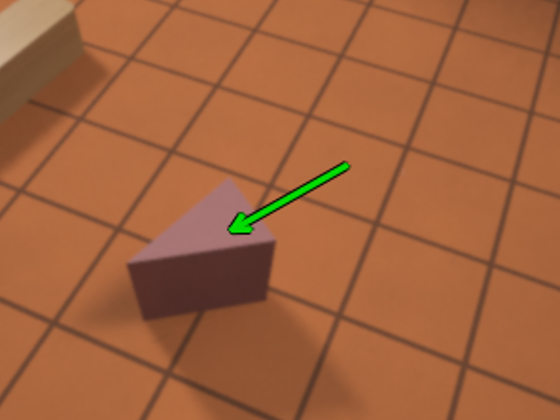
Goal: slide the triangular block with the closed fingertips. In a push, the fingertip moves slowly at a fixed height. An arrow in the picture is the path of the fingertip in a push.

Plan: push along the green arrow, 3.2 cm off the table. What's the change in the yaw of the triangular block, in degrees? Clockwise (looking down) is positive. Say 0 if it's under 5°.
0
